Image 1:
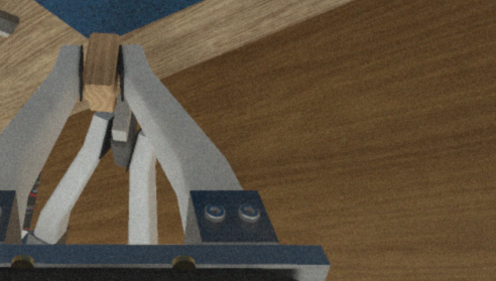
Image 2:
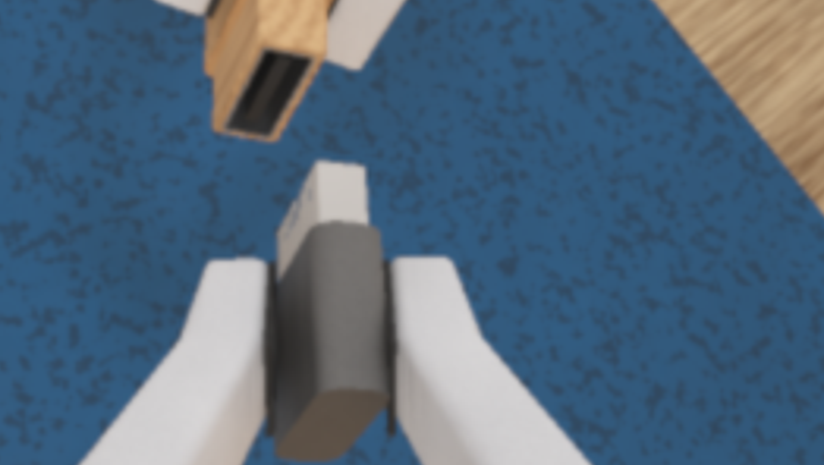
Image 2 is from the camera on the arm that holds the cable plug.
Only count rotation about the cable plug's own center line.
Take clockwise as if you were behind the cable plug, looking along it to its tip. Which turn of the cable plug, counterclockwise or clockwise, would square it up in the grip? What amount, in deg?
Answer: counterclockwise, 17°

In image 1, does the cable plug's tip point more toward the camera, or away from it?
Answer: toward
